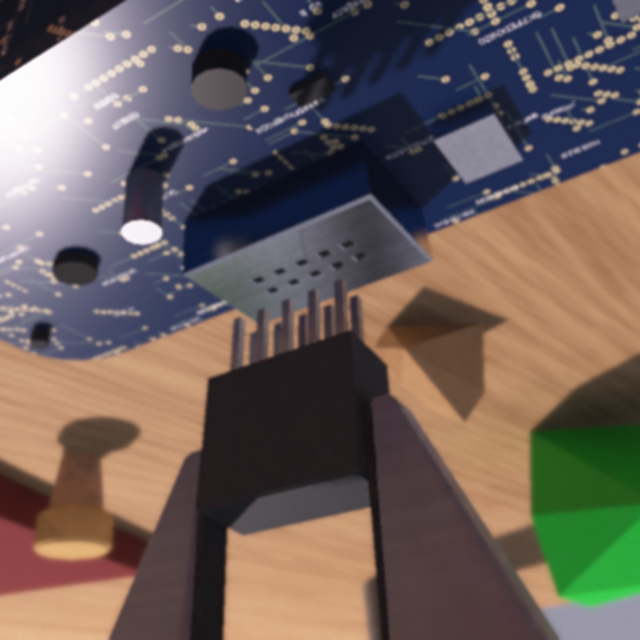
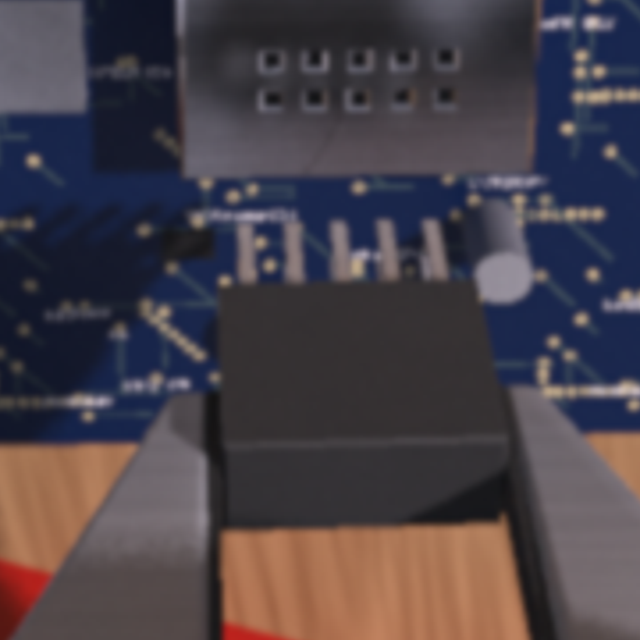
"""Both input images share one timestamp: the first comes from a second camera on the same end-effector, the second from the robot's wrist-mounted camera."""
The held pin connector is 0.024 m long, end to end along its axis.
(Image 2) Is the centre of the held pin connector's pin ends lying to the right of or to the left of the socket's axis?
left

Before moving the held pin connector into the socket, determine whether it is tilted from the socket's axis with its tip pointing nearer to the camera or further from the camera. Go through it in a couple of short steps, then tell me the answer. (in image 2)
If it were straight, the held pin connector would be seen about 33° from end-on
It's seen about 41° from end-on
Its tail end leans 41 - 33 = 8° further from the camera, so its tip points nearer to the camera
Answer: nearer

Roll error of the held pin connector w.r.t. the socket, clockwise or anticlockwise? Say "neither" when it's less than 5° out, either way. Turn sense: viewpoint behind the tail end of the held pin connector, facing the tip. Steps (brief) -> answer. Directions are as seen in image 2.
Across its tip, its midline runs from (238, 247) to (435, 243)
Matched to the socket, that would run from (238, 247) to (435, 243)
So it's rolled about 0°
Answer: neither

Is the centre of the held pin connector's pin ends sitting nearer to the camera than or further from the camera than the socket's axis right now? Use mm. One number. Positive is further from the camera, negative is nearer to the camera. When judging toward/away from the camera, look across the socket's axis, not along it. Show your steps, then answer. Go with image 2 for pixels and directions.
Image 2: tip at (337, 245), socket at (359, 80)
Image 1: tip at (296, 309), socket at (308, 269)
Let g be the gap along the axis, d the offset away from image 2's camera, and s the offset to the right in image 2
s ≈ -3.5 mm
In image 2 it looks 12.0 mm out along the axis: 0.48 g + 0.88 d + 0.02 s = 12.0
In image 1 it looks 4.6 mm out along the axis: 0.85 g - 0.43 d + 0.32 s = 4.6
Solving: g = 10.7 mm, d = 7.9 mm
Answer: 7.9
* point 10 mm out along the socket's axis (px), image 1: (314, 335)
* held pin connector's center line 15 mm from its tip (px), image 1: (295, 426)
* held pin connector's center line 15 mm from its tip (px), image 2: (353, 390)
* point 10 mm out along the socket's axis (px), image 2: (369, 144)
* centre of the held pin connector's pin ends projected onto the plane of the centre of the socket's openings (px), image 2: (328, 171)
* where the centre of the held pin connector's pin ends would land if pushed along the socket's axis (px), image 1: (290, 235)
